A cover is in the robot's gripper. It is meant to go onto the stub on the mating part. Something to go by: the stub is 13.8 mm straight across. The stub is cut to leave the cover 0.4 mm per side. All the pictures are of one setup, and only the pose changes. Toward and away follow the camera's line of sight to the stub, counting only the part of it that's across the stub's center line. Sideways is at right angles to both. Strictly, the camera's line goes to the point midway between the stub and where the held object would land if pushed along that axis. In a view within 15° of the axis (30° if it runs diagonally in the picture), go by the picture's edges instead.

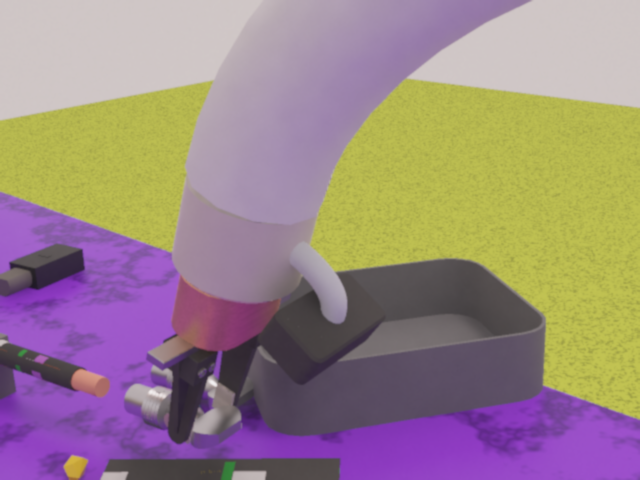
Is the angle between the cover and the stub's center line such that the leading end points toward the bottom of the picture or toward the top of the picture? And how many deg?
0°

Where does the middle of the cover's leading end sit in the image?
(134, 398)

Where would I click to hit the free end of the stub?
(102, 387)

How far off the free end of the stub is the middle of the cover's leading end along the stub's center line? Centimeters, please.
2.95 cm

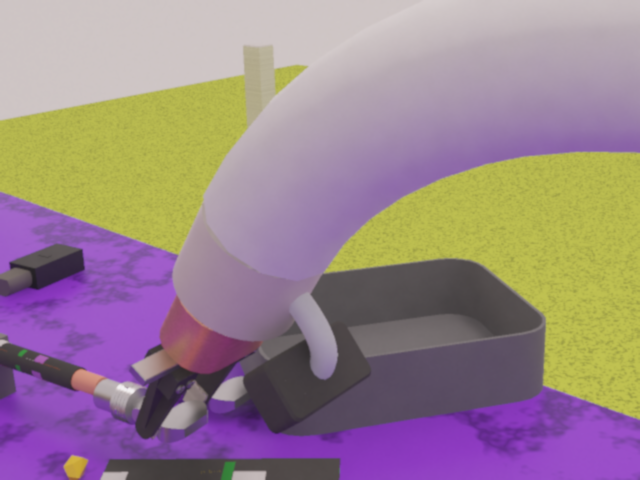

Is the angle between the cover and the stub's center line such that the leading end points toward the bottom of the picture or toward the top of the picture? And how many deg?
0°

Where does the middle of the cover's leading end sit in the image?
(104, 393)

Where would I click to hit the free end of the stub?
(102, 387)

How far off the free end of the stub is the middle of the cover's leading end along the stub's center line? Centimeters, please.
0.74 cm

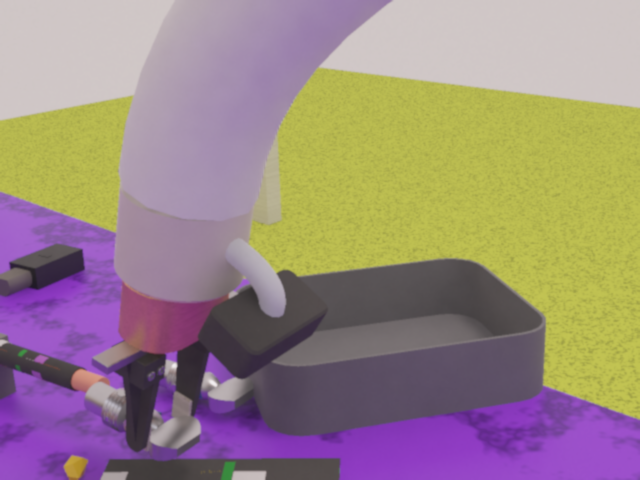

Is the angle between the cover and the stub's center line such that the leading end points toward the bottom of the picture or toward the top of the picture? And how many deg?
6° up

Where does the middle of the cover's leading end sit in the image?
(95, 396)

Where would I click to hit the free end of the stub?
(102, 387)

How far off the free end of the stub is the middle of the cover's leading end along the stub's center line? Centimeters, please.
0.92 cm

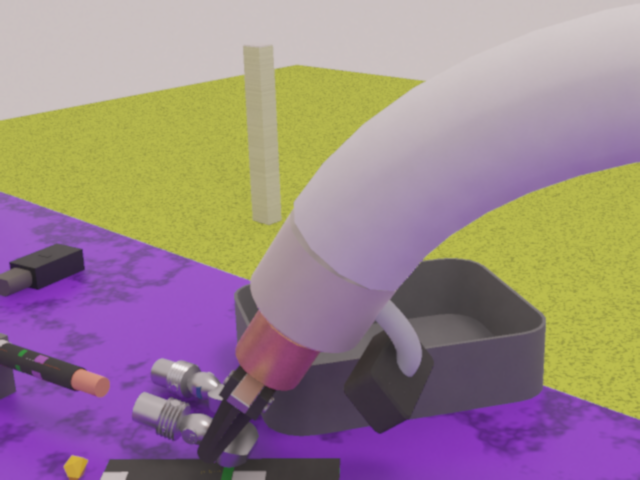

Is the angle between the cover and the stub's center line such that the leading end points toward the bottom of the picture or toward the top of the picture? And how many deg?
1° up

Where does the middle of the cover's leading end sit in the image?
(138, 406)

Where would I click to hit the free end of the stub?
(102, 387)

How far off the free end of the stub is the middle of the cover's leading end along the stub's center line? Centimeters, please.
3.30 cm

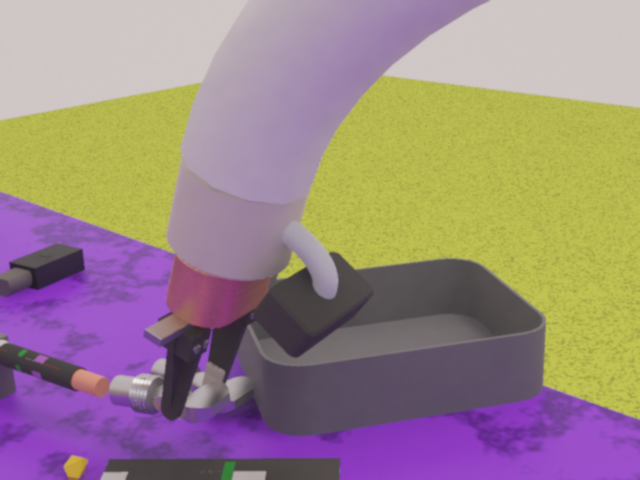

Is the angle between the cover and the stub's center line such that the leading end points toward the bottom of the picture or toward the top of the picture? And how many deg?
9° down

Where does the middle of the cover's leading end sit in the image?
(118, 390)

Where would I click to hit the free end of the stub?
(102, 387)

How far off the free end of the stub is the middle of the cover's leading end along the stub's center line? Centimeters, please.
1.25 cm
